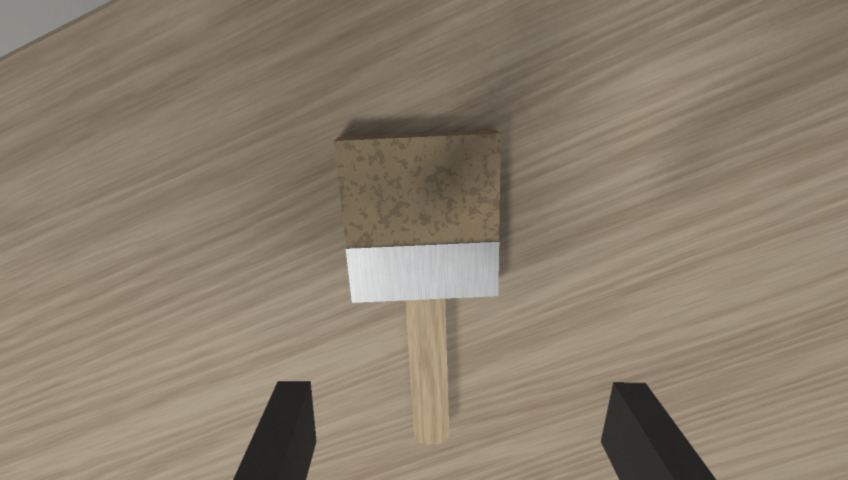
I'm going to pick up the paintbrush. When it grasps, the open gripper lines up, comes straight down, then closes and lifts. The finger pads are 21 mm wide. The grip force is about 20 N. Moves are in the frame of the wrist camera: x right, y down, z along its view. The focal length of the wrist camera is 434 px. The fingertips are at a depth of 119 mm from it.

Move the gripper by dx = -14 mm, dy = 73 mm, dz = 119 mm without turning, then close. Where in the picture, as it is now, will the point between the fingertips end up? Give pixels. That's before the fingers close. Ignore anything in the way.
(416, 457)

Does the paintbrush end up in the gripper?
No.

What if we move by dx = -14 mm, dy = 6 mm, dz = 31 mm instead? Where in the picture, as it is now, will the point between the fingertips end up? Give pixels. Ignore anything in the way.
(413, 390)

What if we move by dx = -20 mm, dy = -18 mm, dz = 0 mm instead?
(388, 346)

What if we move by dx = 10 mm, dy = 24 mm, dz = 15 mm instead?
(488, 468)

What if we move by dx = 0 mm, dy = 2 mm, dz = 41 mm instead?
(451, 371)
